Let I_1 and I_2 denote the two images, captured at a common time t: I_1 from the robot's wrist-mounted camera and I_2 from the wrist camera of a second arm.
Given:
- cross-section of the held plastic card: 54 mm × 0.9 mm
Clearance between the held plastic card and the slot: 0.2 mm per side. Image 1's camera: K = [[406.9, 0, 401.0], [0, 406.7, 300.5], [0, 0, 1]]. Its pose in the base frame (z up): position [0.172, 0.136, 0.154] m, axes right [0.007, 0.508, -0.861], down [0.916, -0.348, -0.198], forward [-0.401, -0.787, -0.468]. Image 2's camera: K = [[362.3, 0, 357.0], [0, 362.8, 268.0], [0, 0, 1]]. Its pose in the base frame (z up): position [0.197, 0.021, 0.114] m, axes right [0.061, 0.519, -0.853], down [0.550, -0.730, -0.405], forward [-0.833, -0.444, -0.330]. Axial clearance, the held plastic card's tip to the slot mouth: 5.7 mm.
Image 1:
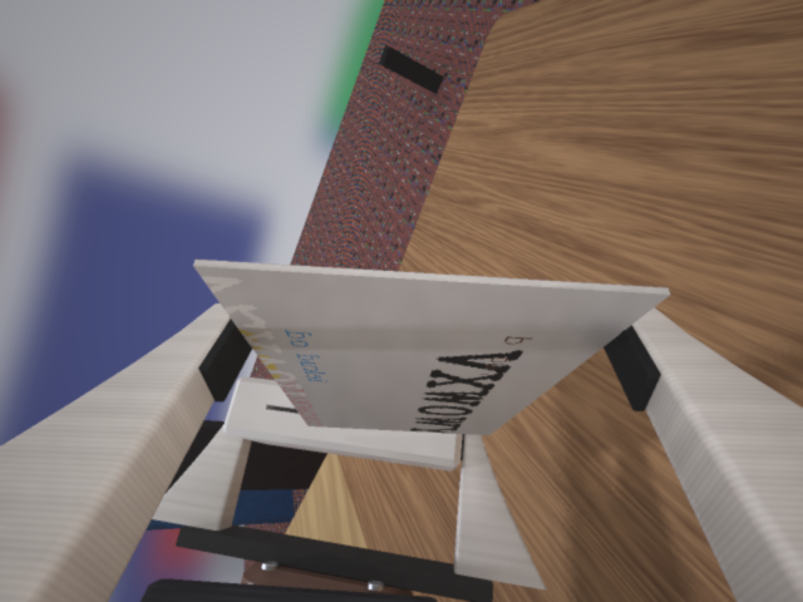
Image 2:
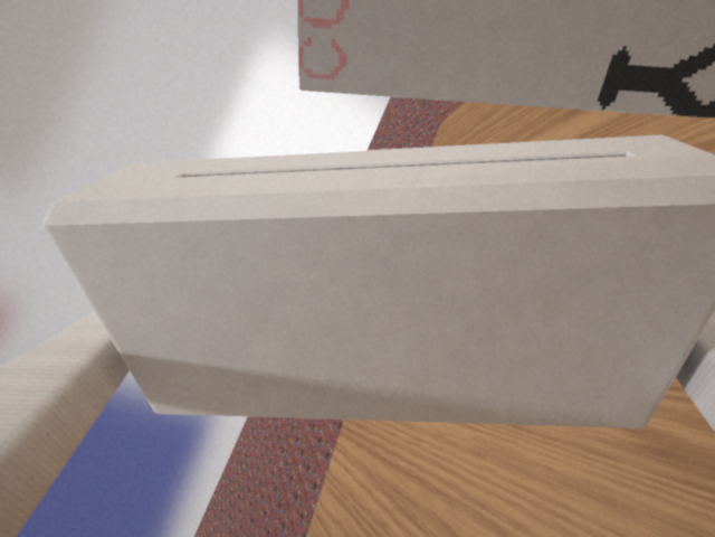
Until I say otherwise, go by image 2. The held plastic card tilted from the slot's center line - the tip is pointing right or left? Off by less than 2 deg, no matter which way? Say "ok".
Left
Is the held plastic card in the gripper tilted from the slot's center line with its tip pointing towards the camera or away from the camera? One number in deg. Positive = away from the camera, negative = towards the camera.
-6
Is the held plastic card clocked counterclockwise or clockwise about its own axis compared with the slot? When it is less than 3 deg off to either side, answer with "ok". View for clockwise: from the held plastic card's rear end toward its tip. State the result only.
Counterclockwise
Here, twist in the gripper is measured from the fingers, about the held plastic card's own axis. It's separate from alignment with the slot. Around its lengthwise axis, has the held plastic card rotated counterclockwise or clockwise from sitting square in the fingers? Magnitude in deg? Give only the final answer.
0 deg
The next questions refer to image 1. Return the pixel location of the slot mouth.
(346, 417)
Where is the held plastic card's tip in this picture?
(399, 429)
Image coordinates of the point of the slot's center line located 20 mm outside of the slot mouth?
(331, 406)
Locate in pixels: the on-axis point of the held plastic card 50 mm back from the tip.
(412, 376)
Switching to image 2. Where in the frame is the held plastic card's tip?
(562, 108)
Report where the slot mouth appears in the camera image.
(389, 165)
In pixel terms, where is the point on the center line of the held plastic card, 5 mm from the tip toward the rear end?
(578, 51)
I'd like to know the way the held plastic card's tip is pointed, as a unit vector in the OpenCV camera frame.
[-0.06, 0.88, 0.47]
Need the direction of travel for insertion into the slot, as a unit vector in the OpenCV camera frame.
[0.07, 0.84, 0.54]
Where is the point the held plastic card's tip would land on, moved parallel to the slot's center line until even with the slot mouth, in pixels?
(550, 163)
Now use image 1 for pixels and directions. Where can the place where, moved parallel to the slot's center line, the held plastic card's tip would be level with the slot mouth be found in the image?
(401, 431)
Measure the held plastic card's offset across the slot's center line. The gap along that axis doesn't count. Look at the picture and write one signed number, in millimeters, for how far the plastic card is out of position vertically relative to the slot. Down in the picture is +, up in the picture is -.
+4.5 mm
